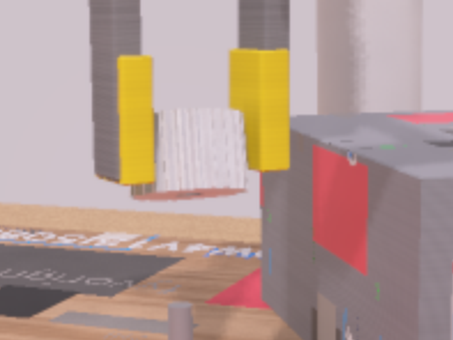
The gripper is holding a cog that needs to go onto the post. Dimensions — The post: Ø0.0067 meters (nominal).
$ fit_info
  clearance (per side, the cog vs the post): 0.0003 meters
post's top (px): (180, 304)
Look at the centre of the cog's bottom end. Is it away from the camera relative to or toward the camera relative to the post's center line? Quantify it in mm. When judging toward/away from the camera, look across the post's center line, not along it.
Can't tell exactly from this view: probably between 10.0 mm toward and 1.0 mm away. A closer look or another angle would help.
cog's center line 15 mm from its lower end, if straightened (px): (188, 138)
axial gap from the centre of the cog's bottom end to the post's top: 30.6 mm
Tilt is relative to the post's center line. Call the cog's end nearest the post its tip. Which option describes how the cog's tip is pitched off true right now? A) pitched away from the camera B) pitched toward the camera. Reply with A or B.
B
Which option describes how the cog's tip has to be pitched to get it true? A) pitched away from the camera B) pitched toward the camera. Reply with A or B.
A
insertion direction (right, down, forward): [0.02, 0.98, 0.18]
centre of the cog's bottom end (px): (189, 194)
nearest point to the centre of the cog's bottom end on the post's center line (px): (178, 194)
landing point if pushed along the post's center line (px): (191, 305)
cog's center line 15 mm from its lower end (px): (185, 138)
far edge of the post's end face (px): (180, 301)
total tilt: 15 deg
